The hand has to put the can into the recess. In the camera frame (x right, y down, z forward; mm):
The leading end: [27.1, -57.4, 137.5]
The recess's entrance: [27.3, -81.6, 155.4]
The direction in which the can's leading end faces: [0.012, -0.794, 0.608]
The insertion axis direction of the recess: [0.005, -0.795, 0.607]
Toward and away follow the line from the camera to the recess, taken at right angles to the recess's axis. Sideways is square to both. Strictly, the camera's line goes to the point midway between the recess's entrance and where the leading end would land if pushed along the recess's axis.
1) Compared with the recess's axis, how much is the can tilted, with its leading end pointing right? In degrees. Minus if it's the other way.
0
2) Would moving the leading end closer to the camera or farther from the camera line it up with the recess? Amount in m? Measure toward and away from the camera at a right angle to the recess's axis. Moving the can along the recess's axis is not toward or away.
Closer, 0.0004 m
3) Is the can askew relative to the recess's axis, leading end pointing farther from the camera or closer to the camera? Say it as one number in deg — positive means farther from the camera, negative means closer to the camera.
0
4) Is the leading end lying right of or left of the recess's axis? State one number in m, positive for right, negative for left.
-0.0002
